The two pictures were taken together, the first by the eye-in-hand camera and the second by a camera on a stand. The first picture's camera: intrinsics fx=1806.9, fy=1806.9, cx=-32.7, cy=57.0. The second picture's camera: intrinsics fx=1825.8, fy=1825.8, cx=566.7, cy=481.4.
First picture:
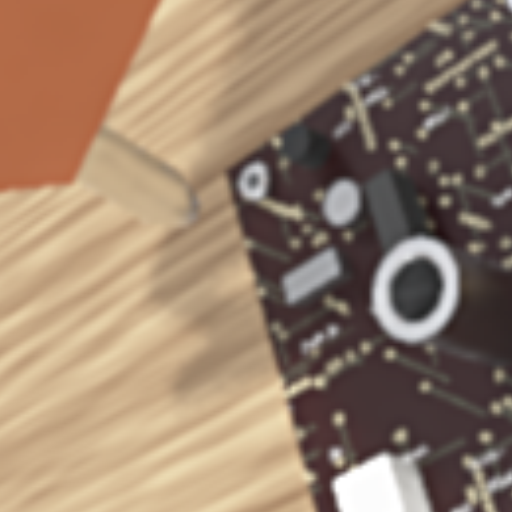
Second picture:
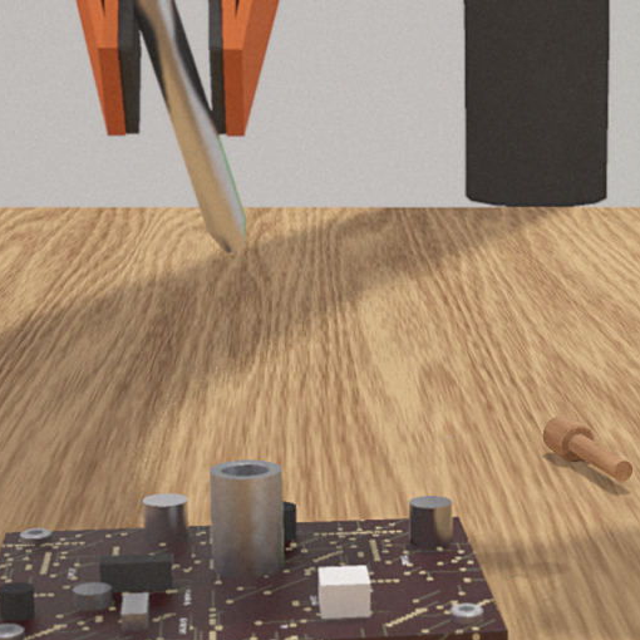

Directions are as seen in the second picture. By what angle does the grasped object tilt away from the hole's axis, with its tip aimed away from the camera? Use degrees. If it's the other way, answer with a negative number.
0
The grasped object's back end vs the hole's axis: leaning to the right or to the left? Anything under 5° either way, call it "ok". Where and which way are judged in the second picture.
left
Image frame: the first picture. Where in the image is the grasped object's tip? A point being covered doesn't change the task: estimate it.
(189, 213)
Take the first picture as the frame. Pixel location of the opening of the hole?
(415, 289)
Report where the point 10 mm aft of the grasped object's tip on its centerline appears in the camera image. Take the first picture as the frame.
(113, 166)
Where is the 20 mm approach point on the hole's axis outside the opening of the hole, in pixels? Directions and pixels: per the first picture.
(293, 250)
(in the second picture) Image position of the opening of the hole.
(245, 469)
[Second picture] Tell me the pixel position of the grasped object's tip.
(235, 249)
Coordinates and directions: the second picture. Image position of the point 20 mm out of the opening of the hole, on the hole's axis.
(242, 346)
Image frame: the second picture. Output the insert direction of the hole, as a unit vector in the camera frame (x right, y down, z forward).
[-0.02, 0.96, 0.27]
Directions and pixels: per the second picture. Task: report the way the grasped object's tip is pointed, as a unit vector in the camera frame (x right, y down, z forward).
[0.26, 0.91, 0.31]
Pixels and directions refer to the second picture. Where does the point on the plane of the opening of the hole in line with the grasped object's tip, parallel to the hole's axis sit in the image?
(241, 469)
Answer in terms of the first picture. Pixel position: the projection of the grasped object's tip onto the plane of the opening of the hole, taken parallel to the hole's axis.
(413, 284)
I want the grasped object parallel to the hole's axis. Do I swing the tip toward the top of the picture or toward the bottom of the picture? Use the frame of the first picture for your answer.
up
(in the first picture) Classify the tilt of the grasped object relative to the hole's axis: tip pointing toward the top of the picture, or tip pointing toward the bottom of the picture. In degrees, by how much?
12° down
